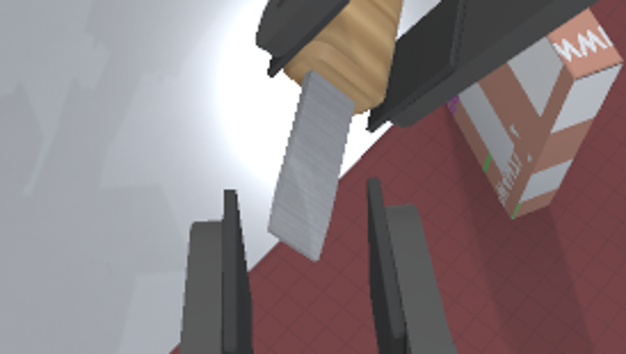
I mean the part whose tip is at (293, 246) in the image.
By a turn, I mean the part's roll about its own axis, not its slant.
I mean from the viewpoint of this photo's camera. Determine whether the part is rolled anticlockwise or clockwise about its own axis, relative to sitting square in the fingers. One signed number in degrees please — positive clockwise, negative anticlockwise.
+11

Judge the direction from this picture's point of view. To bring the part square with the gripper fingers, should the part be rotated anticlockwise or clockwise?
Anticlockwise

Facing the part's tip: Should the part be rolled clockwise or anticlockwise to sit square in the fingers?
Anticlockwise

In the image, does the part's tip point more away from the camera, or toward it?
Toward
